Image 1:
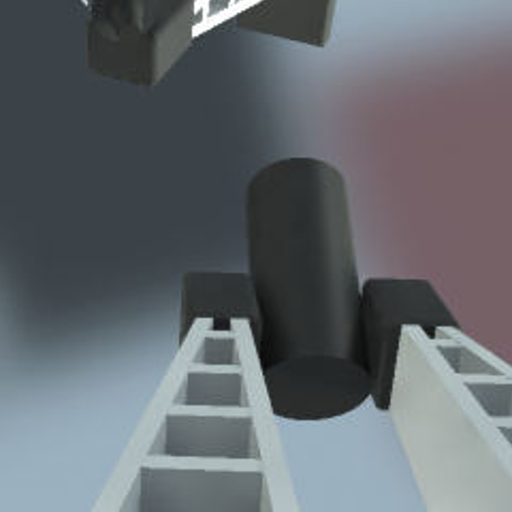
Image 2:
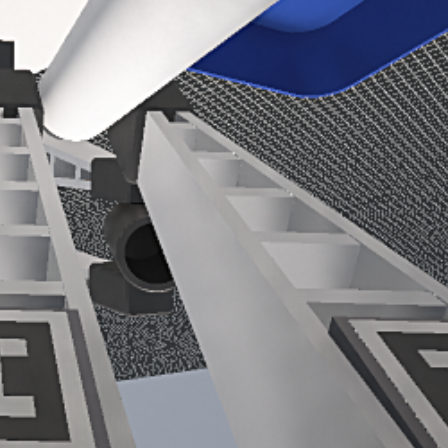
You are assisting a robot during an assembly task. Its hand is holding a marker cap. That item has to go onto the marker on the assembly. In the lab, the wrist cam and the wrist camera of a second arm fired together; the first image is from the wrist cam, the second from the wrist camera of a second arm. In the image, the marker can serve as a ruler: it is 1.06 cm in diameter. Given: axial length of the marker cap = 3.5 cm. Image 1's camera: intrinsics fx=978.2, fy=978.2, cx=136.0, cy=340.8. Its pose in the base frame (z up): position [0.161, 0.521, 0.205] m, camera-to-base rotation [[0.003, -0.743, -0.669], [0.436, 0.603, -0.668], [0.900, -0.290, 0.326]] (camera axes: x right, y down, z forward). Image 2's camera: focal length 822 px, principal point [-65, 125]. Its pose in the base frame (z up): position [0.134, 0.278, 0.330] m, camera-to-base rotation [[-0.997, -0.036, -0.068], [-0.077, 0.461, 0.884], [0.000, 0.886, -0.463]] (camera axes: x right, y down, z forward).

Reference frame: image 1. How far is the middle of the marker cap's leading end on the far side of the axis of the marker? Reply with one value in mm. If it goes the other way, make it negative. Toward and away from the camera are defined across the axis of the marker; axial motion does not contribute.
26.5

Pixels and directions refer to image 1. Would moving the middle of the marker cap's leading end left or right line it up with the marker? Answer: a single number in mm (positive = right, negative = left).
-15.2

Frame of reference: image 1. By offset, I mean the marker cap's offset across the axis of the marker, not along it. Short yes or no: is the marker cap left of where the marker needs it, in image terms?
No

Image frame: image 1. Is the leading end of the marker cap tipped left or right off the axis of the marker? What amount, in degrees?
11 degrees right

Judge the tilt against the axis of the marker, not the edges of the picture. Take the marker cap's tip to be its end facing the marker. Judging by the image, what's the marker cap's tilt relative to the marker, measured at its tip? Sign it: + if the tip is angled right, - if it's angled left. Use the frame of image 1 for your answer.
11°

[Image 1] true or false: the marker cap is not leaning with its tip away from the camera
true

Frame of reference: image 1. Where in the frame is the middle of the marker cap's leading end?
[295, 193]

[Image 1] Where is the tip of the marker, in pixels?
[130, 34]

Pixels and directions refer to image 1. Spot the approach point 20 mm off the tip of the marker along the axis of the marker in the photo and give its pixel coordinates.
[149, 115]

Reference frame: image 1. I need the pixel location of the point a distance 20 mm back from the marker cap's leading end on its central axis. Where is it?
[304, 299]

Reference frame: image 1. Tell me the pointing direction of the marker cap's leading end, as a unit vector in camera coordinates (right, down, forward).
[0.03, -0.80, 0.59]

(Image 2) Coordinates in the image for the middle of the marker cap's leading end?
[155, 253]

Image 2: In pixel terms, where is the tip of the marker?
[58, 118]

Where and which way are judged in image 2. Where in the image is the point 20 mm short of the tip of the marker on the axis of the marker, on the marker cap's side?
[43, 135]

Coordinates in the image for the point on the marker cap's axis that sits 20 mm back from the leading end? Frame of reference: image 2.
[143, 239]

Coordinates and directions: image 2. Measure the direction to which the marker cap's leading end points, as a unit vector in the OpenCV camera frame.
[-0.13, 0.00, -0.99]

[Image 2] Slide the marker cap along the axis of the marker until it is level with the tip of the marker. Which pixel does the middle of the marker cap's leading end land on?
[174, 253]

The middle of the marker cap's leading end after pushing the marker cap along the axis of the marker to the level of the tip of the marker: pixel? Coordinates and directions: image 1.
[277, 145]

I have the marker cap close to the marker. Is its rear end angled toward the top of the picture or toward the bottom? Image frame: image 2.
Top

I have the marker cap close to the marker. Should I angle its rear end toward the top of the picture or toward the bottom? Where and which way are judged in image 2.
Bottom
